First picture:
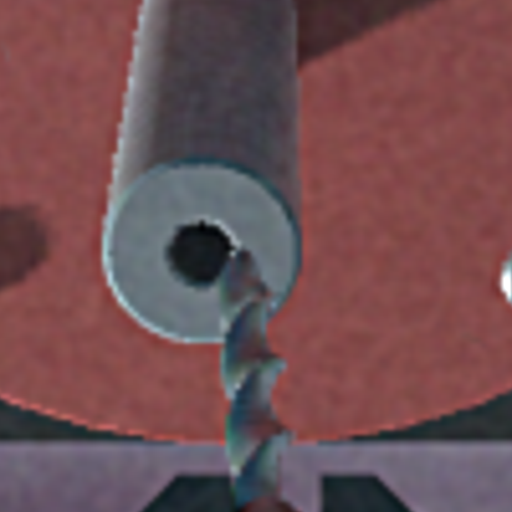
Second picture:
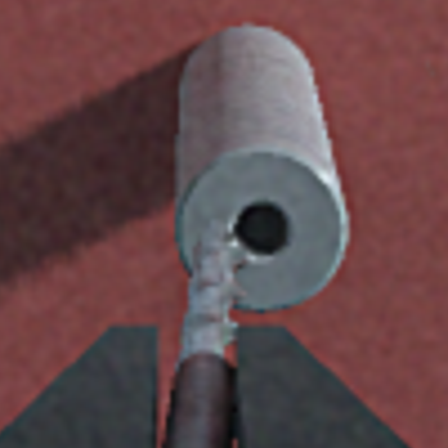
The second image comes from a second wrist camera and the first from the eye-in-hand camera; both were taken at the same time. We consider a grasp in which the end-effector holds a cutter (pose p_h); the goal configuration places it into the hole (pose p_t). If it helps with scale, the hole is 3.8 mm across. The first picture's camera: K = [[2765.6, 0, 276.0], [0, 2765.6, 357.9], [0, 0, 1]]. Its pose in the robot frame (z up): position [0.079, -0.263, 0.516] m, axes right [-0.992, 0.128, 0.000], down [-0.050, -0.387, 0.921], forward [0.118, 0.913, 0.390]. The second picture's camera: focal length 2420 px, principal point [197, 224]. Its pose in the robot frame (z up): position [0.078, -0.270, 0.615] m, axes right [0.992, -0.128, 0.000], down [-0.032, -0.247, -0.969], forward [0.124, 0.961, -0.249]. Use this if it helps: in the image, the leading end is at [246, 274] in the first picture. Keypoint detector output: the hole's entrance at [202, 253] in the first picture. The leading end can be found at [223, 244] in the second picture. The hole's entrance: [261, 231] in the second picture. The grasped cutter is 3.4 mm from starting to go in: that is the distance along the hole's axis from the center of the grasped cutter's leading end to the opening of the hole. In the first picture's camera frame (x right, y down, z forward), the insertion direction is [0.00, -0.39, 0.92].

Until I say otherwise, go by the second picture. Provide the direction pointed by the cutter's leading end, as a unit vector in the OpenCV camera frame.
[0.04, -0.23, 0.97]
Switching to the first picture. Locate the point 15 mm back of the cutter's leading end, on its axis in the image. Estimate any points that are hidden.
[255, 383]
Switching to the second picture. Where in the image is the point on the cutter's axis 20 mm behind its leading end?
[212, 325]
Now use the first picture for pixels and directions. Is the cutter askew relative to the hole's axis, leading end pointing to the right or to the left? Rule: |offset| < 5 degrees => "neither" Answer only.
neither
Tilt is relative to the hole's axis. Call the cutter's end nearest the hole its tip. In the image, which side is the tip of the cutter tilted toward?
Left
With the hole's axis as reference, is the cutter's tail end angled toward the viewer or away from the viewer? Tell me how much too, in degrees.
1 degree away
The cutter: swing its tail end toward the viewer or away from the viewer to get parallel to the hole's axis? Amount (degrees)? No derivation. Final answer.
1 degree toward
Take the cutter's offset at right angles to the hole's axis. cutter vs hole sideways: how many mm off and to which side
3 mm, right
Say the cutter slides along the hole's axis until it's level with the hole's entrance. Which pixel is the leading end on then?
[247, 253]
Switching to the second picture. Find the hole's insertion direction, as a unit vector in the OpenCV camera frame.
[0.00, -0.25, 0.97]
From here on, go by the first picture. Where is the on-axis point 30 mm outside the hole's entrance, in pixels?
[186, 473]
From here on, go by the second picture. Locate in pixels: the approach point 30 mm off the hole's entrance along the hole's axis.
[275, 366]
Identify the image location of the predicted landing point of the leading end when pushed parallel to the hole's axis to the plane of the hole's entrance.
[222, 231]
